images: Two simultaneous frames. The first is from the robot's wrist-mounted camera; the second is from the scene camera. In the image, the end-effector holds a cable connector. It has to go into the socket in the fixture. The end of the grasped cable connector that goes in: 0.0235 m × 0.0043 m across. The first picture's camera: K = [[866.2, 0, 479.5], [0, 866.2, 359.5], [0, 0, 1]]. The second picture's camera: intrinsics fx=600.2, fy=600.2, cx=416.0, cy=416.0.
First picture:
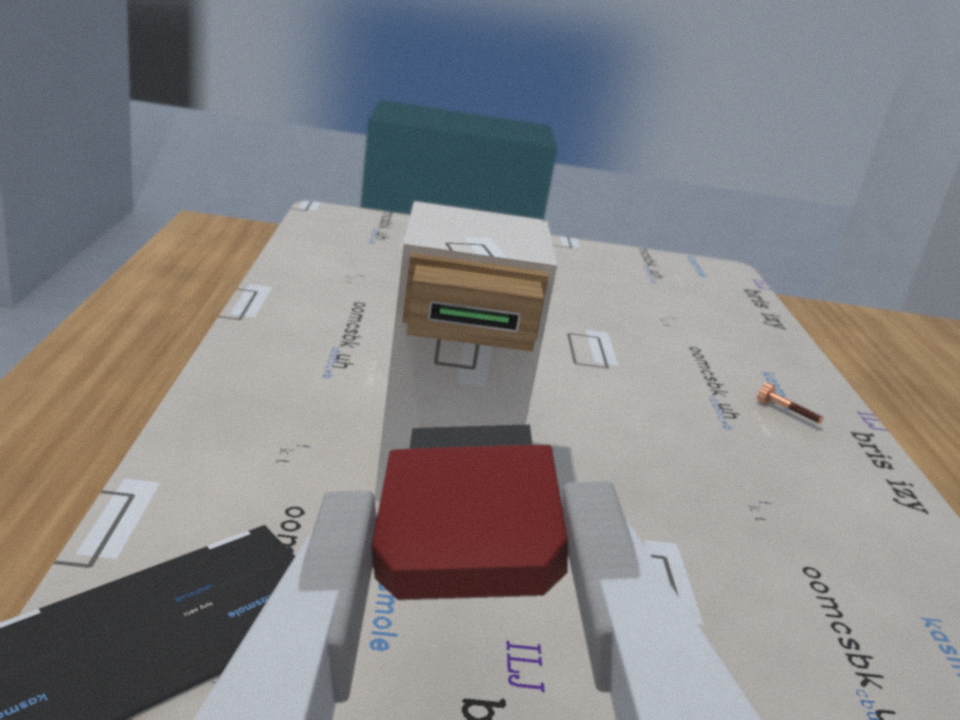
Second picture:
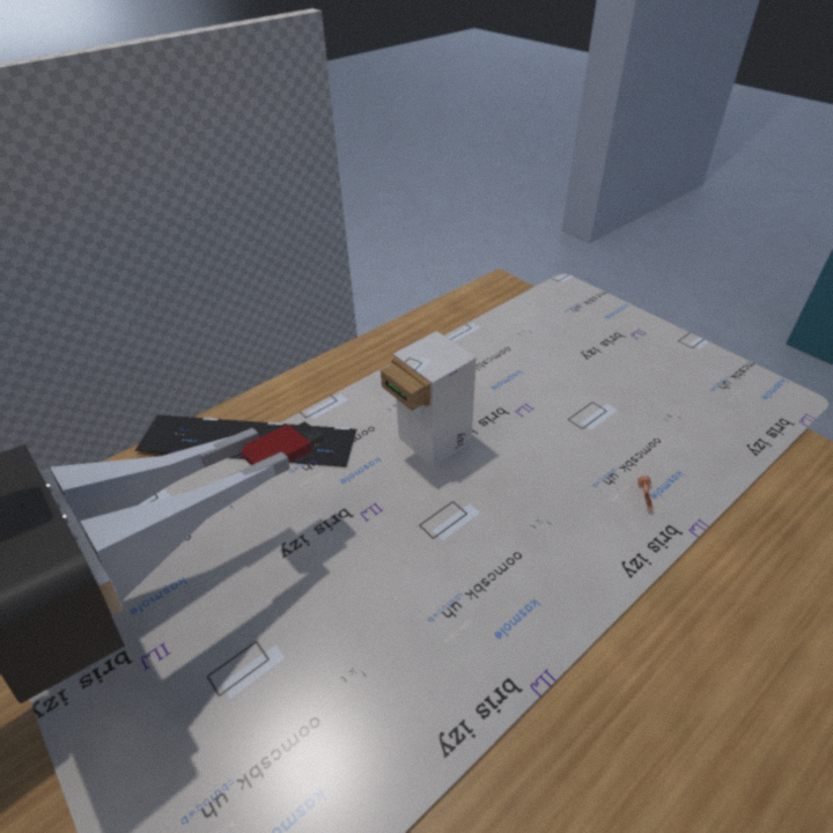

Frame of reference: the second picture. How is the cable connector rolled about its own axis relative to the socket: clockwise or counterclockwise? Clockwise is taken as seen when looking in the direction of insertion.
Counterclockwise
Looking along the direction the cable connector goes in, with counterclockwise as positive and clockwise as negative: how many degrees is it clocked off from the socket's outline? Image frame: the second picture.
10°
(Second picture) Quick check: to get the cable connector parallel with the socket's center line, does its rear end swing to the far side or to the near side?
Far side
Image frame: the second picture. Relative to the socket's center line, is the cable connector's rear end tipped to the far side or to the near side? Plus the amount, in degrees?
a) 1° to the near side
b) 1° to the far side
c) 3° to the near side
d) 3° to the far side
c
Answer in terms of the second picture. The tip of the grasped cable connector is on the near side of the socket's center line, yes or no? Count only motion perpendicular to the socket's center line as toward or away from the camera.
Yes
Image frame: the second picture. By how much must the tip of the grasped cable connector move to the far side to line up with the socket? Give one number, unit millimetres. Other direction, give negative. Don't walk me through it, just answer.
2.3
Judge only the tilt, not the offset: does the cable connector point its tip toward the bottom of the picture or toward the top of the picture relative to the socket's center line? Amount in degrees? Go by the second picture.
Down, 3°
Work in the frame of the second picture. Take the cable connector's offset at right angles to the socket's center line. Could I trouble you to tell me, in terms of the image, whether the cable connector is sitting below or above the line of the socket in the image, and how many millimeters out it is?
Above, 3.1 mm
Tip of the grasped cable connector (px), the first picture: (471, 435)
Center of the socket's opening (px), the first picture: (474, 316)
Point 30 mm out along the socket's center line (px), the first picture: (473, 366)
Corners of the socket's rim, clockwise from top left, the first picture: (431, 302), (518, 314), (516, 330), (429, 318)
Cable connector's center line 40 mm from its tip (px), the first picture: (470, 553)
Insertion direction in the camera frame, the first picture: [0.00, -0.44, 0.90]
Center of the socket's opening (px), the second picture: (395, 390)
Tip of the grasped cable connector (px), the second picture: (314, 430)
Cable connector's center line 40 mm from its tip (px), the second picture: (260, 456)
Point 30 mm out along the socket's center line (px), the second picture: (362, 409)
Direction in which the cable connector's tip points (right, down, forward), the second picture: [0.77, -0.40, 0.50]
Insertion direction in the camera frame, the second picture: [0.77, -0.46, 0.46]
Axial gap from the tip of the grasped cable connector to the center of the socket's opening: 68.3 mm
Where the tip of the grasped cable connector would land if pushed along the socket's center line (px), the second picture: (395, 385)
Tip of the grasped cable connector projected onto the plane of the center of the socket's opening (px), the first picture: (473, 303)
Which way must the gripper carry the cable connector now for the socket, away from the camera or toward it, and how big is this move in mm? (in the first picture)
Away from the camera, 3.9 mm.
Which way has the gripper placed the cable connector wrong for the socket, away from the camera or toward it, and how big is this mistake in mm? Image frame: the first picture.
Toward the camera, 3.9 mm.
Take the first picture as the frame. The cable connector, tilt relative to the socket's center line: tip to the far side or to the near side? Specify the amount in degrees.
Far side, 4°
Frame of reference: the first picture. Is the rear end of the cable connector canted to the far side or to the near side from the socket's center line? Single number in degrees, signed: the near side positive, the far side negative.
4
